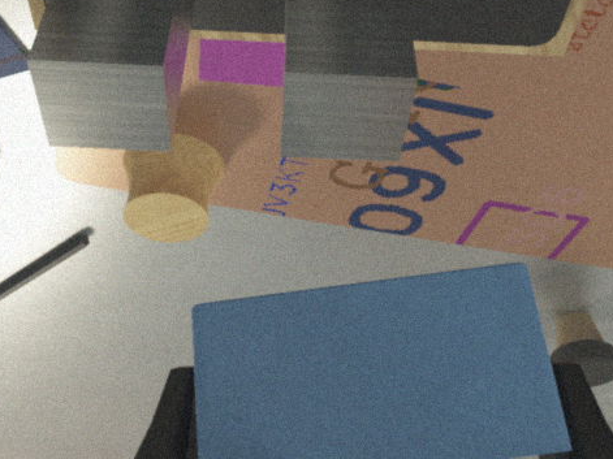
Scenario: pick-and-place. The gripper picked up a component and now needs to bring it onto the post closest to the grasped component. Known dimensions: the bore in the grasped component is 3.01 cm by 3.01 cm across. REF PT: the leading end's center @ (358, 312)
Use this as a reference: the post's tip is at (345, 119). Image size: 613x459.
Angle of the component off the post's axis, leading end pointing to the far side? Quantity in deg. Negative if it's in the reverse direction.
-19
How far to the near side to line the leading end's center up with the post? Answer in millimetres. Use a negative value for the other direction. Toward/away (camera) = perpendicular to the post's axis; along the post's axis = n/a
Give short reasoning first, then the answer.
Leading end at (358, 312), post at (345, 119)
Gap along the axis ≈ 39.8 mm
Pushed straight on, it lands at (348, 100)
Its miss has a component of 19.0 px to the near side
Scale that way ≈ 3.84 px/mm
Offset = 19.0 / 3.84 = 4.9 mm
Final answer: -4.9
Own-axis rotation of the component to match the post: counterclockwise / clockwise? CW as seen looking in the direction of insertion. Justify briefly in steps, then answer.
Across its leading end, its midline runs from (215, 330) to (501, 293)
Matched to the post, that would run from (213, 327) to (496, 297)
So it's rolled about 8° counterclockwise
Final answer: Clockwise
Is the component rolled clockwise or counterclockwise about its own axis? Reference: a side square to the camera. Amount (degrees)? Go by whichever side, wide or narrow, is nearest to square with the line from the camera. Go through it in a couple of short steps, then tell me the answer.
Across its leading end, its midline runs from (215, 330) to (501, 293)
Square to the camera, that would run from (216, 331) to (502, 292)
So it's rolled about 1° clockwise
Final answer: 1° clockwise
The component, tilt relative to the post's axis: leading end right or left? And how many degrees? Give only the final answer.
6° left
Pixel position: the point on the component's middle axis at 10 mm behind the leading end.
(369, 389)
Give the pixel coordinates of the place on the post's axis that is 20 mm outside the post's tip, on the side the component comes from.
(349, 213)
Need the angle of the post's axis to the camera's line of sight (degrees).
48
